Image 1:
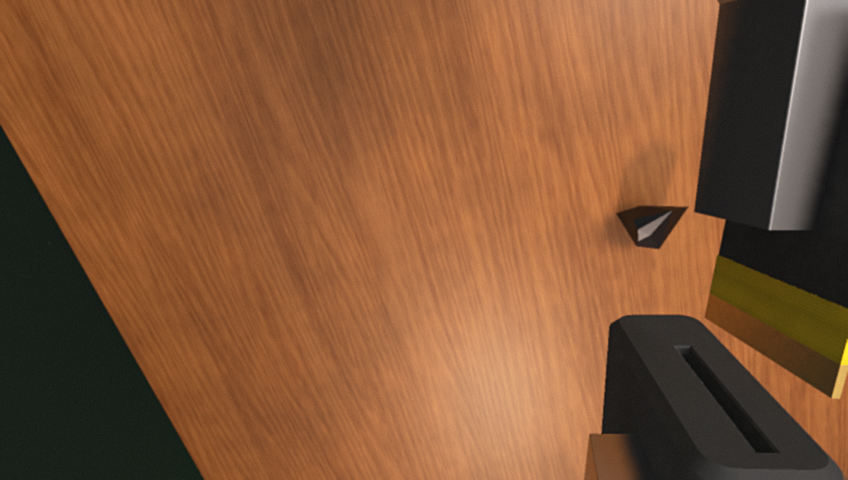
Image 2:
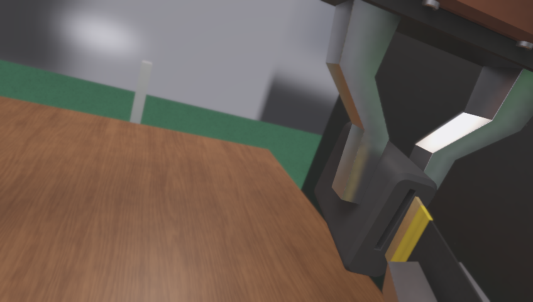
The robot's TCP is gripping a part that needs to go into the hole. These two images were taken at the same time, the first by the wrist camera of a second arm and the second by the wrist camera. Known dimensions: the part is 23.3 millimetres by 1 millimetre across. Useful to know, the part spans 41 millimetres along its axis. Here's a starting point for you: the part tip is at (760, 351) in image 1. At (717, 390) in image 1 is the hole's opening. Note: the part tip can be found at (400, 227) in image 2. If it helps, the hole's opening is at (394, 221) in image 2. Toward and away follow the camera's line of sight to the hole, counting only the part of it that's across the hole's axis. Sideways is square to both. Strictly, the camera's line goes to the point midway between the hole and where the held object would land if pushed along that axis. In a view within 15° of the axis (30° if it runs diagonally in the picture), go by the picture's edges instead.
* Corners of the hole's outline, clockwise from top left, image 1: (675, 346), (689, 346), (776, 451), (756, 451)
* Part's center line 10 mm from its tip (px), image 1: (777, 278)
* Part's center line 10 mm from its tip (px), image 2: (412, 252)
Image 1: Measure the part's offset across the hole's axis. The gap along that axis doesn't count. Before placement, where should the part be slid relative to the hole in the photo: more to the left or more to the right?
It should be slid more to the left.
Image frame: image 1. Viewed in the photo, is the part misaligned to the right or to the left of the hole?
Right
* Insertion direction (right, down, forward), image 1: [0.05, 0.95, 0.31]
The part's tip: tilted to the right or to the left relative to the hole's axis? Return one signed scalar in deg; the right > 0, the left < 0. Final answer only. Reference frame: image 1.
-3
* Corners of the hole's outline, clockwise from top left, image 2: (410, 189), (416, 191), (380, 250), (374, 248)
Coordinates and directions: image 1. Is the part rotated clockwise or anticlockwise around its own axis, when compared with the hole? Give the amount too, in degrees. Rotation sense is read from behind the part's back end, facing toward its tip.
Anticlockwise, 8°
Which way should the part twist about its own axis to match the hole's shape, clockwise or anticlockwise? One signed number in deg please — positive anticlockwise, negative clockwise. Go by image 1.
-8
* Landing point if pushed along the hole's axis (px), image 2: (389, 212)
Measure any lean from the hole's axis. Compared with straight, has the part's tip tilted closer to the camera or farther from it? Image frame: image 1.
Closer to the camera.
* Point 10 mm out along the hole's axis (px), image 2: (409, 241)
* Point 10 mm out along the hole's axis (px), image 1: (727, 326)
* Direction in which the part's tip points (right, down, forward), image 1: [-0.06, 0.97, 0.23]
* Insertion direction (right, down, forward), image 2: [-0.08, -0.42, 0.91]
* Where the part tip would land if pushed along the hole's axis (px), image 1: (751, 401)
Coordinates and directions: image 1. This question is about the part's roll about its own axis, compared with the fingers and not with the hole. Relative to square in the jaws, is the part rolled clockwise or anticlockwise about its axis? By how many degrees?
Clockwise, 14°
